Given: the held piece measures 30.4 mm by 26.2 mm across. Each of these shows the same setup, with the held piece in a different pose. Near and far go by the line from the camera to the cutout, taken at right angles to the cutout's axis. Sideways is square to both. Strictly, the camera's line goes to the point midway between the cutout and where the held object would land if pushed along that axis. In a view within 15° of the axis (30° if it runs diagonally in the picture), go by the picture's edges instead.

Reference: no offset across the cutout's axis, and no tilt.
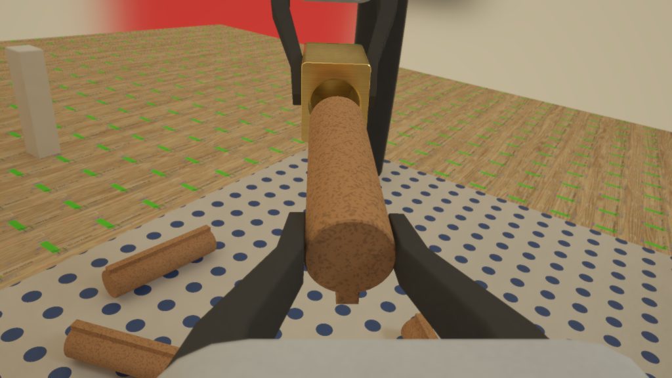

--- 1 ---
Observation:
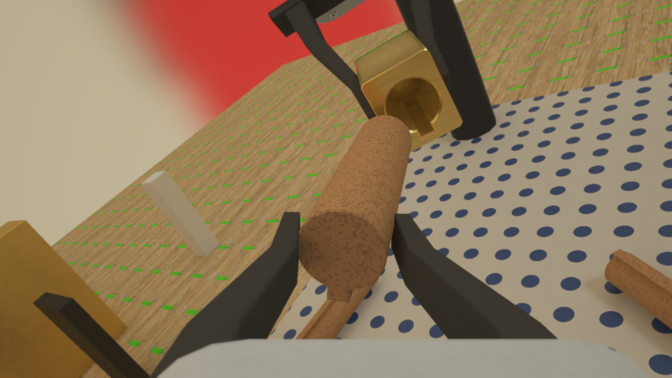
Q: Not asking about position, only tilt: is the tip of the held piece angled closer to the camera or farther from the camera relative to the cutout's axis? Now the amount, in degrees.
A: Farther, 11.6°
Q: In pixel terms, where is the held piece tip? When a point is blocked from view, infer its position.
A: (384, 141)
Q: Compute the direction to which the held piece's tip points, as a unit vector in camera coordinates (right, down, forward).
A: [0.21, -0.39, 0.90]

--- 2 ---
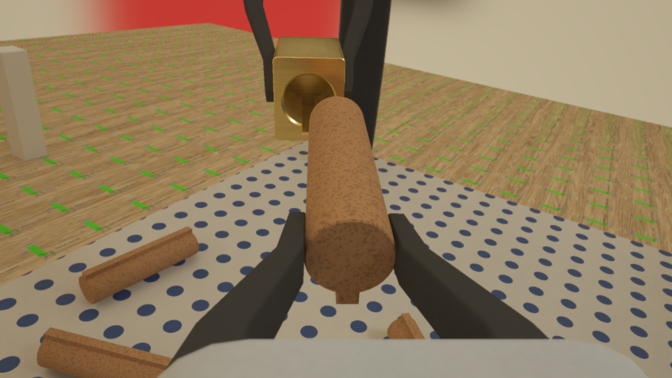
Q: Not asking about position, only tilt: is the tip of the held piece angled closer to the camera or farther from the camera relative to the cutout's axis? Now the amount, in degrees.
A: Farther, 0.4°
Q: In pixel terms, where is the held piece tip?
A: (336, 122)
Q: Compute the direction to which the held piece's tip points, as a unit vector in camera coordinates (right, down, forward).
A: [-0.04, -0.49, 0.87]

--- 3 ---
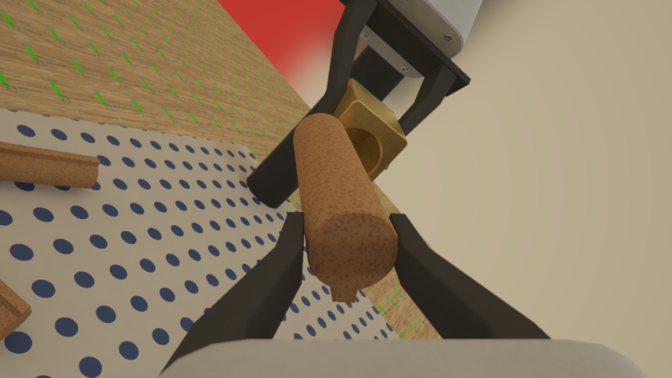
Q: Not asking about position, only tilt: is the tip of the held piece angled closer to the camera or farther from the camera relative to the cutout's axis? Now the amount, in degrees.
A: Farther, 2.4°
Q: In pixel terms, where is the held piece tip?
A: (320, 139)
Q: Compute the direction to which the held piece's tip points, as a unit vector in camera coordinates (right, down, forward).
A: [-0.12, -0.40, 0.91]

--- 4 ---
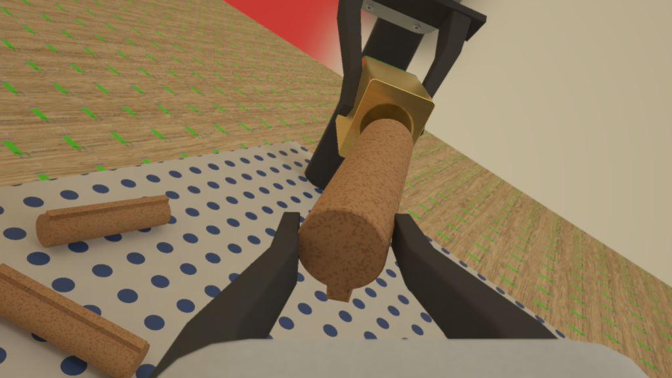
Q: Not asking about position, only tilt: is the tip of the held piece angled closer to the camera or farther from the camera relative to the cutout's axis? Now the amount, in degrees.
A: Farther, 11.9°
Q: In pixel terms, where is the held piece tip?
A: (386, 144)
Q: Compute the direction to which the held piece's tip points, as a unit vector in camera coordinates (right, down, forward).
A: [0.22, -0.37, 0.90]

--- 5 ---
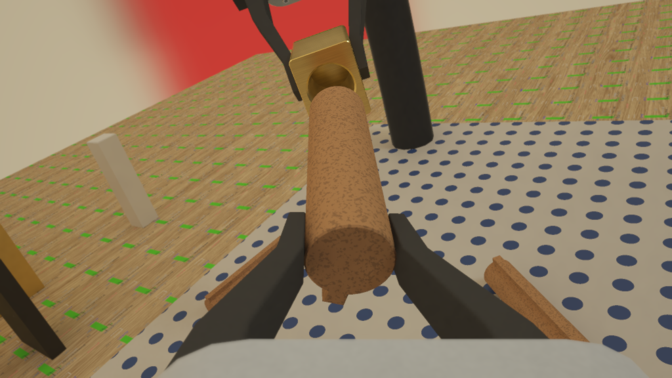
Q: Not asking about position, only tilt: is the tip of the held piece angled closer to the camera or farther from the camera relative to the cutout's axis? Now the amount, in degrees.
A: Closer, 3.4°
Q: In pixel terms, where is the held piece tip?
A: (337, 112)
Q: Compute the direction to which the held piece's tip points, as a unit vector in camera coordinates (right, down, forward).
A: [-0.03, -0.54, 0.84]

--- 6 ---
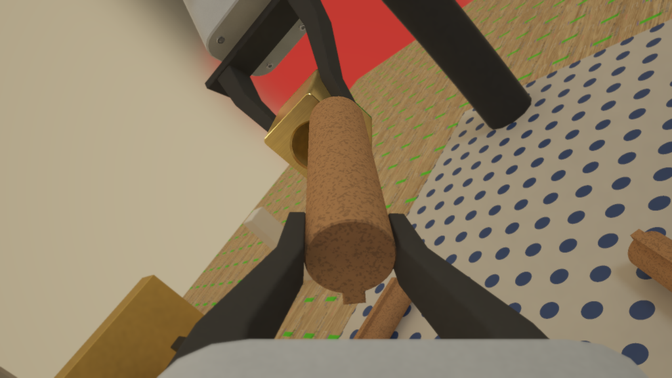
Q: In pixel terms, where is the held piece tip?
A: (336, 122)
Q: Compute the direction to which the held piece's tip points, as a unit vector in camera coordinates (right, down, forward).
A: [-0.04, -0.49, 0.87]

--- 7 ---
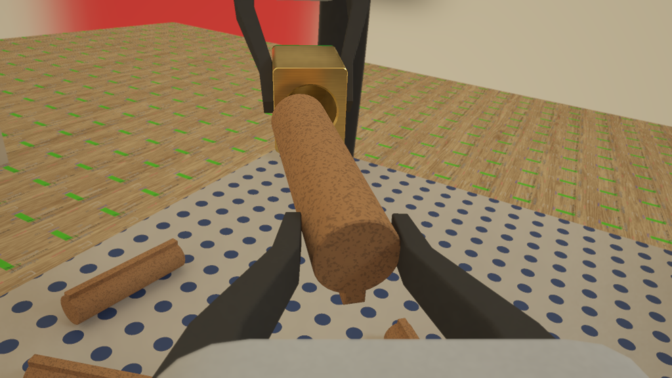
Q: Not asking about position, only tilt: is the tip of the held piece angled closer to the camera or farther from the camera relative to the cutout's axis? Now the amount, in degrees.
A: Closer, 1.5°
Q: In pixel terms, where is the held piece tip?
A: (298, 120)
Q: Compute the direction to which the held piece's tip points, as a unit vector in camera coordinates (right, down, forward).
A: [-0.23, -0.50, 0.84]
